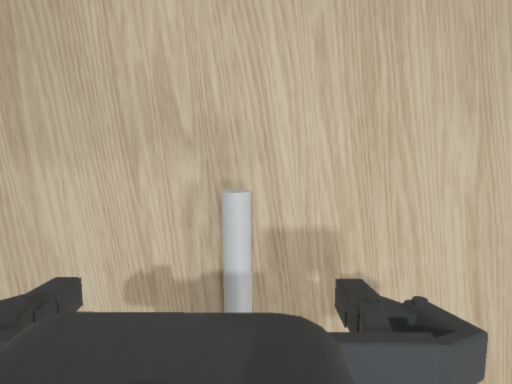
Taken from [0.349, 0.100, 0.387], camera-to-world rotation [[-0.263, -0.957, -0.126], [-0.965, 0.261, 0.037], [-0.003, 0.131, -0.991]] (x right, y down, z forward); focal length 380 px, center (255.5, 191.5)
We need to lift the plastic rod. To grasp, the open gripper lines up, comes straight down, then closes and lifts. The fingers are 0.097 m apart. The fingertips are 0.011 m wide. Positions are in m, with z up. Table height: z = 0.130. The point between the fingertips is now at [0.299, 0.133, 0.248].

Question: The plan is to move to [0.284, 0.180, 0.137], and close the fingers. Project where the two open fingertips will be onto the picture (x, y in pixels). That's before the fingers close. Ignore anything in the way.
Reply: [98, 265] and [239, 265]

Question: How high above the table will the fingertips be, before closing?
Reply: 0.007 m

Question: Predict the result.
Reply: A finger hits the plastic rod on the way in.
